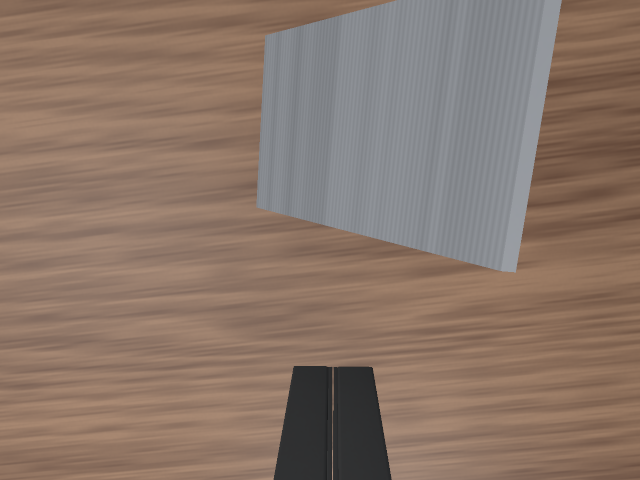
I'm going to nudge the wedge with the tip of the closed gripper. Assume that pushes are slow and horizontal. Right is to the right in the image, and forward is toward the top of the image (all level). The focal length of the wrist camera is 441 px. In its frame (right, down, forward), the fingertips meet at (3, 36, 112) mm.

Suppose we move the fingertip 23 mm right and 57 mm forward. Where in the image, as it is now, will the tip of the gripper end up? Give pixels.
(434, 152)

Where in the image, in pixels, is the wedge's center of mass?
(389, 130)

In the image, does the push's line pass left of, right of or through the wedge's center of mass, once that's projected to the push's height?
Right of it

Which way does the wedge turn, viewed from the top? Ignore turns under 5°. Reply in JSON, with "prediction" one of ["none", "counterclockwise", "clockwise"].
{"prediction": "counterclockwise"}
